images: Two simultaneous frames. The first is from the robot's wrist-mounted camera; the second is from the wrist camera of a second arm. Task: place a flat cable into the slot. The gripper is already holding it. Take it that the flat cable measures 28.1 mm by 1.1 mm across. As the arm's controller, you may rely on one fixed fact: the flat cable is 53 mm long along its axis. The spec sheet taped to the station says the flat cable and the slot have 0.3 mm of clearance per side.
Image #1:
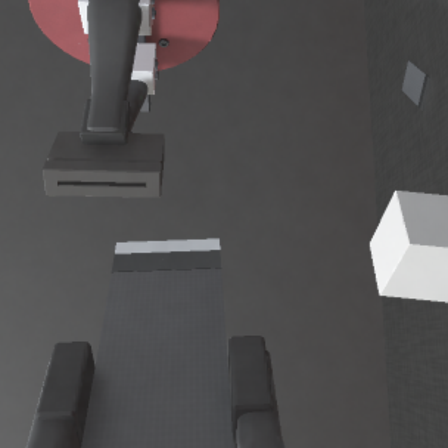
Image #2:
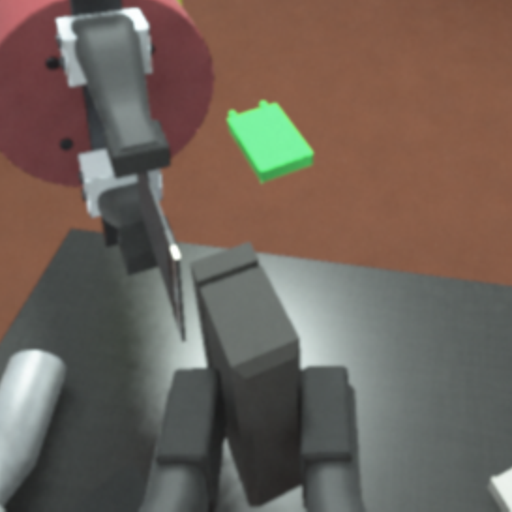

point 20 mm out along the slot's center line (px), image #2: (199, 252)
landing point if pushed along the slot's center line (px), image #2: (217, 406)
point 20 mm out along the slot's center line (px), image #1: (91, 228)
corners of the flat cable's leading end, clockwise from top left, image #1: (117, 242), (218, 238), (218, 241), (117, 245)
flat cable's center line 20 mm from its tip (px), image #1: (164, 304)
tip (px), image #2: (180, 301)
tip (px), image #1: (168, 242)

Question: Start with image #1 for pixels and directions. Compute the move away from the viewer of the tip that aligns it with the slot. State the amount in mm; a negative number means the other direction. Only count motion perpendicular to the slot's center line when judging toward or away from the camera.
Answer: 7.6

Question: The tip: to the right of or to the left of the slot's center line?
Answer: right

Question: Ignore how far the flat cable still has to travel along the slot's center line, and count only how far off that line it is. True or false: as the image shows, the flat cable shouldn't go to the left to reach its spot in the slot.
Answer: False

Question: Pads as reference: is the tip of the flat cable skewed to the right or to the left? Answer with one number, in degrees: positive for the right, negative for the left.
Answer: 0
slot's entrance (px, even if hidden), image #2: (228, 323)
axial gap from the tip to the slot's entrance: 29.1 mm
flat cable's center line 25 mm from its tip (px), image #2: (158, 234)

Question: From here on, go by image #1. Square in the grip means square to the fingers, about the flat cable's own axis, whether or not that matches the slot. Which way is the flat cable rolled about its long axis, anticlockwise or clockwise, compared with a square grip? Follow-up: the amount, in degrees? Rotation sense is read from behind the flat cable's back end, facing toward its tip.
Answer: 0 deg
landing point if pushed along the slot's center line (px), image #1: (172, 175)

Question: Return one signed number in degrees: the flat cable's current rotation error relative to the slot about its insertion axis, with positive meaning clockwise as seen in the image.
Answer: -4

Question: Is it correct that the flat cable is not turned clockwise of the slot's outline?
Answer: Yes
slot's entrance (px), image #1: (102, 184)
